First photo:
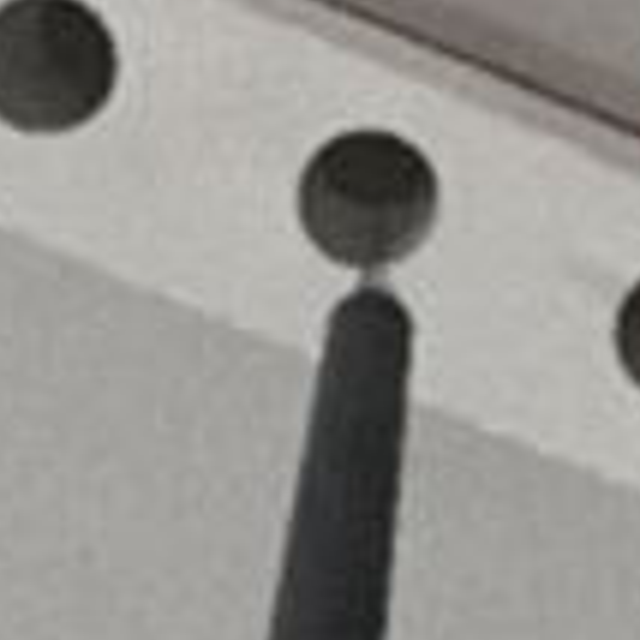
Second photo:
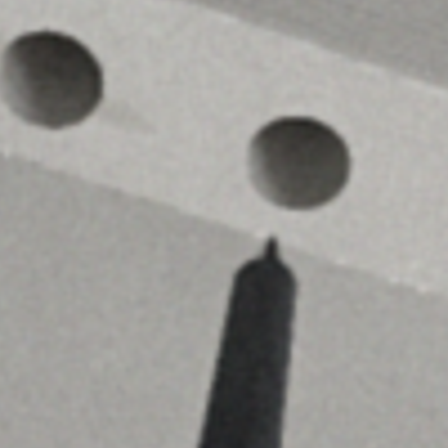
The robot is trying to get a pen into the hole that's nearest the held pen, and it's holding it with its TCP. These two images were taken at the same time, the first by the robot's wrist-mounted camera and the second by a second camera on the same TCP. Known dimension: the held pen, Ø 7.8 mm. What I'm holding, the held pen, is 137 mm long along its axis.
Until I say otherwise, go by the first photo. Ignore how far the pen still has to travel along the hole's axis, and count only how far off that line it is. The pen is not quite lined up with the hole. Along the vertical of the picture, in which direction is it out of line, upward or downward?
Downward

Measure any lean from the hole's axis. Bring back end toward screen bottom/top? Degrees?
Toward screen top, 11°

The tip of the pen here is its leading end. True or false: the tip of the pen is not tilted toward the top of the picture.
False

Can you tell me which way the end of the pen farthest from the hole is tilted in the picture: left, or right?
Left

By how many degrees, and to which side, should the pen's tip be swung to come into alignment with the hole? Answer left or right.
2 degrees, left

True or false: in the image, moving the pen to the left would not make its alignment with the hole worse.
True

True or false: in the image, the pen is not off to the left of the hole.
True

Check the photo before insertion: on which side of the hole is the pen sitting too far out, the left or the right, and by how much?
The right, 2 mm
